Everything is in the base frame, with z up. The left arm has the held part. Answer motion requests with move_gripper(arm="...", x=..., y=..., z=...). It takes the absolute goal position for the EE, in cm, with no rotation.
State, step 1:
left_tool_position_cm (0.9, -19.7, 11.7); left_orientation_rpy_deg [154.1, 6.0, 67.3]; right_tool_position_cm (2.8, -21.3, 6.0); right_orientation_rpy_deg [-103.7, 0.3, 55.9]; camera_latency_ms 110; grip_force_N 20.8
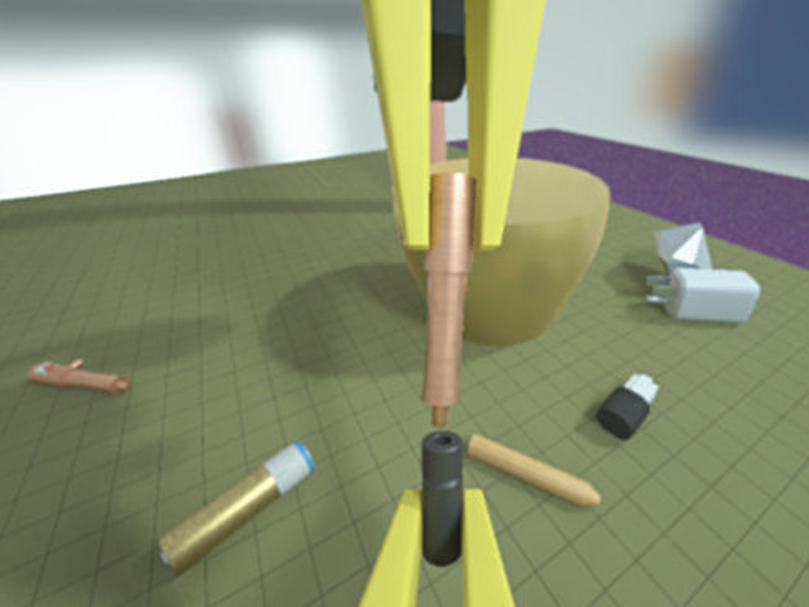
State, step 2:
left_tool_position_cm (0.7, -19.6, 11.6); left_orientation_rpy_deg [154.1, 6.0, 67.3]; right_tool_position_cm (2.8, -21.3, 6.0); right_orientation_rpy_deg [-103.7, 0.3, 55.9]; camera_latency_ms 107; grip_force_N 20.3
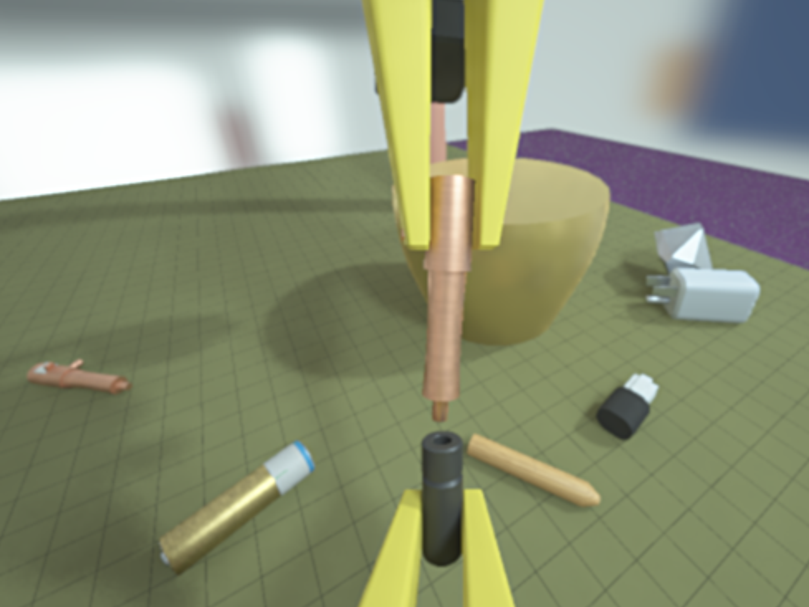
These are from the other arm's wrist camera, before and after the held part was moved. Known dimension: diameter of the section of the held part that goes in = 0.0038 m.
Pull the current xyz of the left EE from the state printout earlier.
(0.7, -19.6, 11.6)
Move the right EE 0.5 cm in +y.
move_gripper(arm="right", x=2.8, y=-20.8, z=6.0)
